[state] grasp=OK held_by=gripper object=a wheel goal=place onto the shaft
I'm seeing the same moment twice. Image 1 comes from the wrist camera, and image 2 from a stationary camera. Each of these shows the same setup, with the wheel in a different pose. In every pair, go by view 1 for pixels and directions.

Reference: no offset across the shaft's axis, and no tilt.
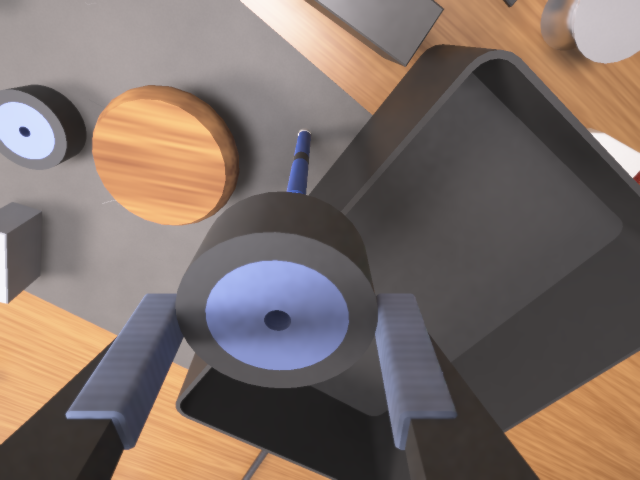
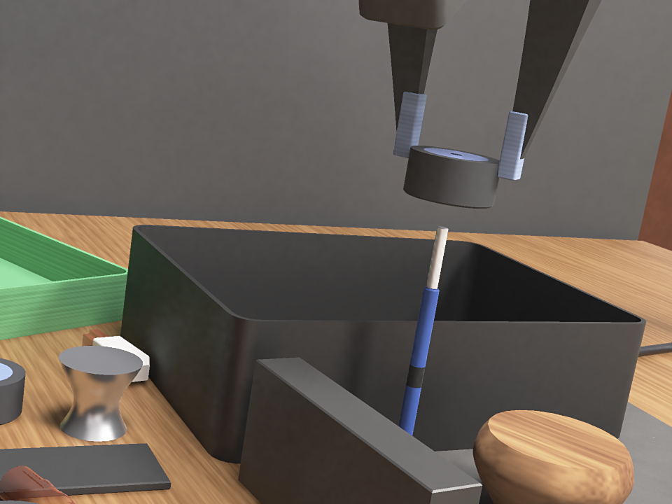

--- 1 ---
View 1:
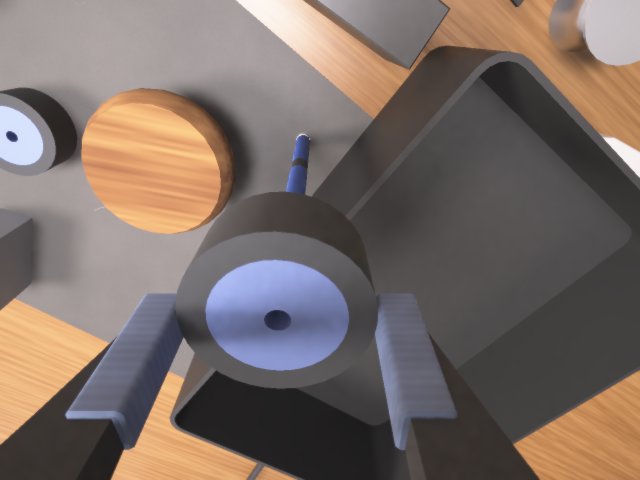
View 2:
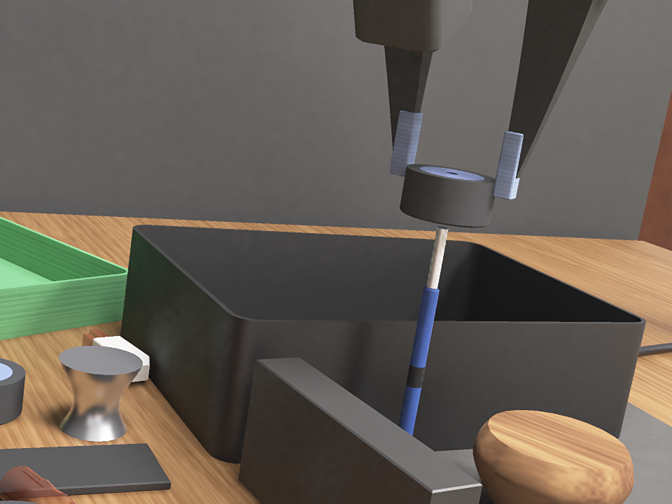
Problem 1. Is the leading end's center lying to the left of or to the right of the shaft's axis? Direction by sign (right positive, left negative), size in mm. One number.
0.1
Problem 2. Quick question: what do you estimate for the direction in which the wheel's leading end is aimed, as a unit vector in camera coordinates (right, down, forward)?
[0.00, -0.49, 0.87]

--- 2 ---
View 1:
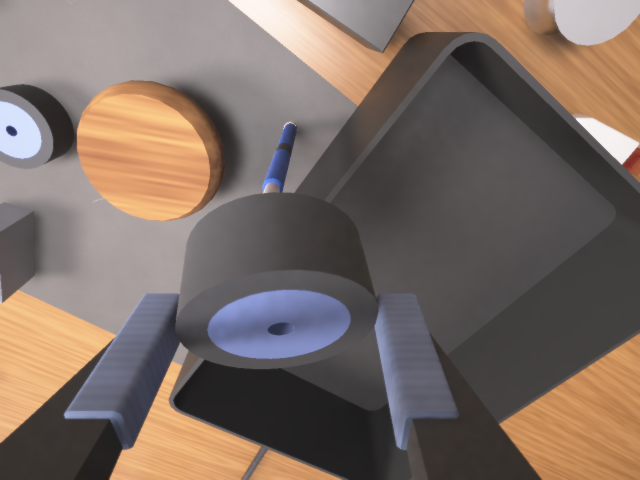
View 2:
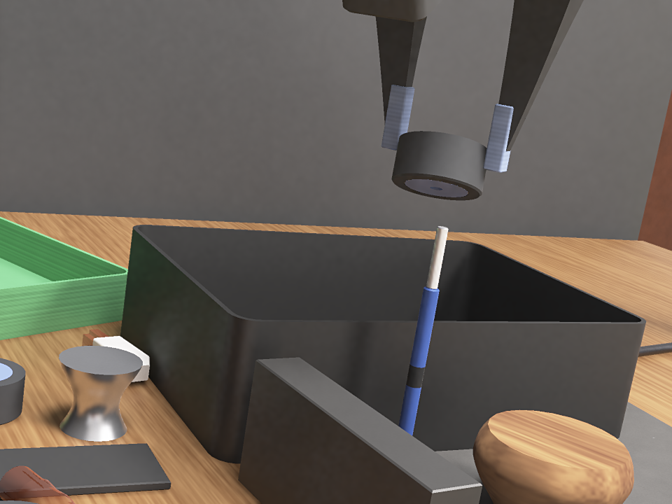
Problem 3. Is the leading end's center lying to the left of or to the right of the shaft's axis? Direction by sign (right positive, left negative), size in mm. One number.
5.0
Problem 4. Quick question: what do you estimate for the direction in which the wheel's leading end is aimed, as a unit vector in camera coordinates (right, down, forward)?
[-0.13, -0.75, 0.64]

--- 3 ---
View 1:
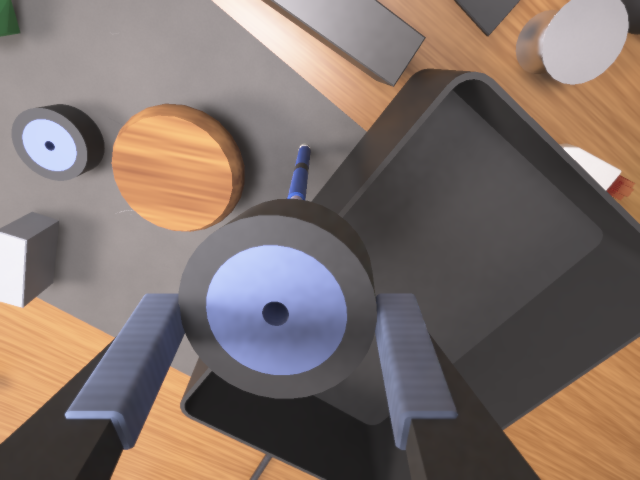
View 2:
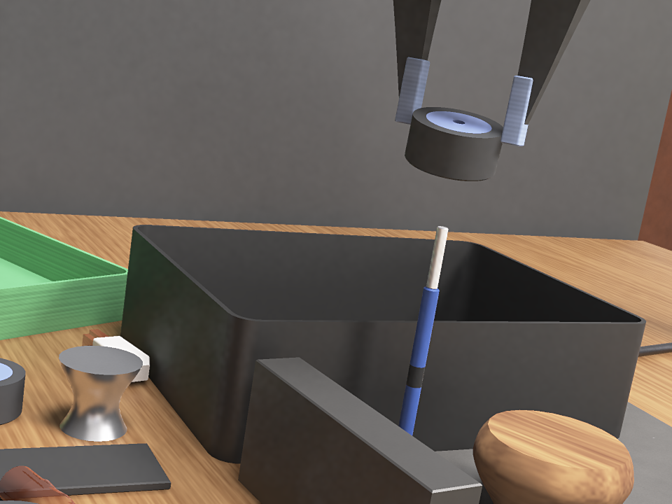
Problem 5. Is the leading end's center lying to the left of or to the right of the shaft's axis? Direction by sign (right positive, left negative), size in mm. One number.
2.0
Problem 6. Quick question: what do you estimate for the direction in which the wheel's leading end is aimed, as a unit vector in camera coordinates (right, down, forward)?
[0.09, -0.27, 0.96]
